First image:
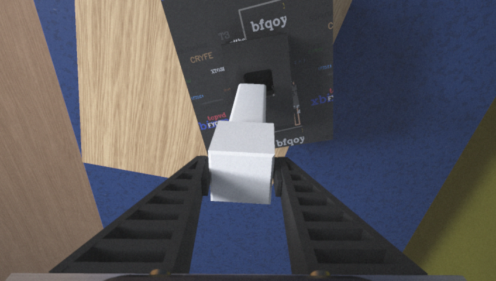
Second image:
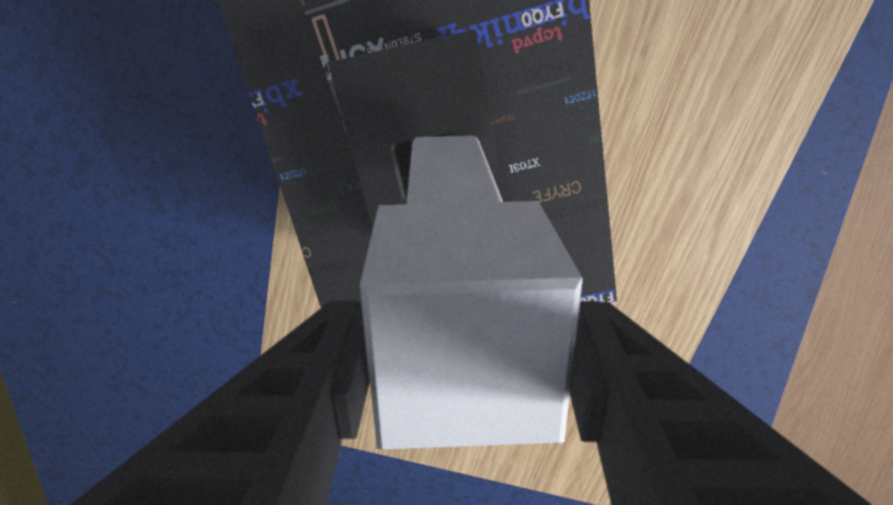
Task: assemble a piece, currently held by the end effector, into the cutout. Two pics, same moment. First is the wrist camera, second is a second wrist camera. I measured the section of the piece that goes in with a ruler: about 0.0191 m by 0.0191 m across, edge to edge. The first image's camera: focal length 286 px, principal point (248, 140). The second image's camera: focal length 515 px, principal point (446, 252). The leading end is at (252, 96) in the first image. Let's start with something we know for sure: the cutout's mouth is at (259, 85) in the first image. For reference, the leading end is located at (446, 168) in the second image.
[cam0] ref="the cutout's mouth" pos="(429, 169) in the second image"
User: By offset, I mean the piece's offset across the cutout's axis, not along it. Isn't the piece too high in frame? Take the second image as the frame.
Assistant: Yes
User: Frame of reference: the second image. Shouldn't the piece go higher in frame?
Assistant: No
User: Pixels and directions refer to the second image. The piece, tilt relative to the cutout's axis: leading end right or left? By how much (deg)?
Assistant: 5.8° left
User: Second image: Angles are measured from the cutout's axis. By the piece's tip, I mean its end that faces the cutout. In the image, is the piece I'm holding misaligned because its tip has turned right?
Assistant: No
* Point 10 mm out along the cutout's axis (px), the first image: (260, 90)
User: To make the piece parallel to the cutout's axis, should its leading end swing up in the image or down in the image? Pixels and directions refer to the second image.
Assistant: Down
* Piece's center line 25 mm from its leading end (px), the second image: (449, 196)
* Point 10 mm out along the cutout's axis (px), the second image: (426, 177)
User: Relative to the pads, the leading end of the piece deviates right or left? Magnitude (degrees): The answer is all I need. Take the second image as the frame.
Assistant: 4.1° left
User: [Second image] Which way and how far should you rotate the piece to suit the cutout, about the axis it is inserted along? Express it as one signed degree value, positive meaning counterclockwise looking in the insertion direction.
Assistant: +10.8°
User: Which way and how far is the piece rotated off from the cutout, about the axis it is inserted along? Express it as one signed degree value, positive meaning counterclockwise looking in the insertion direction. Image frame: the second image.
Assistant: -10.8°
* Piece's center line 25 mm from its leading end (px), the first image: (250, 111)
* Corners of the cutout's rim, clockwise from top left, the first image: (244, 74), (271, 69), (274, 95), (248, 99)
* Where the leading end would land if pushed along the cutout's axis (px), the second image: (448, 158)
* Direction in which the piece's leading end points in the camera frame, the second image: [-0.04, -0.43, 0.90]
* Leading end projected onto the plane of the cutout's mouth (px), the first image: (251, 89)
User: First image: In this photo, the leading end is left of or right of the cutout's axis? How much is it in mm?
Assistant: 6.8 mm left
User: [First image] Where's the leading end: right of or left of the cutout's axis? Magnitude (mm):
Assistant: 6.8 mm left
